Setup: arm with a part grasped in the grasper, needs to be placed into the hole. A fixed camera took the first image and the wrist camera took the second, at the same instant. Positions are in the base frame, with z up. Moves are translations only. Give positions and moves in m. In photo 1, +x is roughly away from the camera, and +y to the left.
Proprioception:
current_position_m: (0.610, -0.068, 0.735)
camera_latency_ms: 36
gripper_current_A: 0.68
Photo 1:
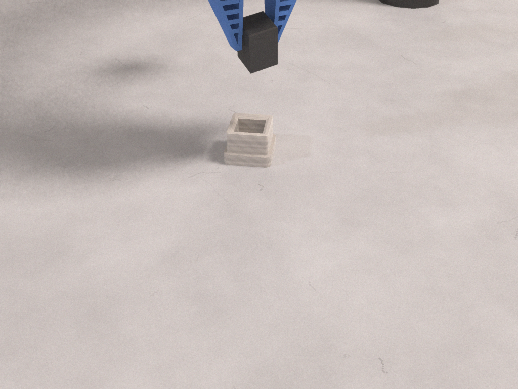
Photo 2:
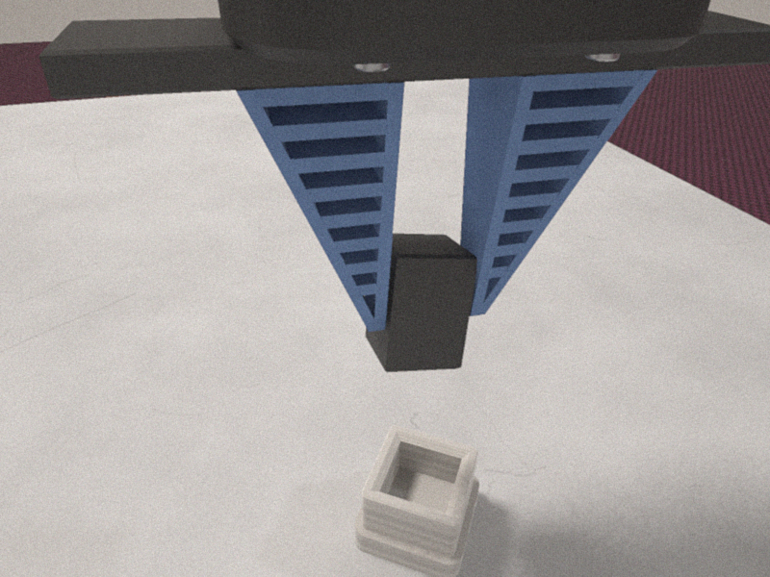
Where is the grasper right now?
(0.610, -0.068, 0.735)

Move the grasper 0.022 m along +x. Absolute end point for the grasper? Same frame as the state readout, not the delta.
(0.632, -0.068, 0.735)
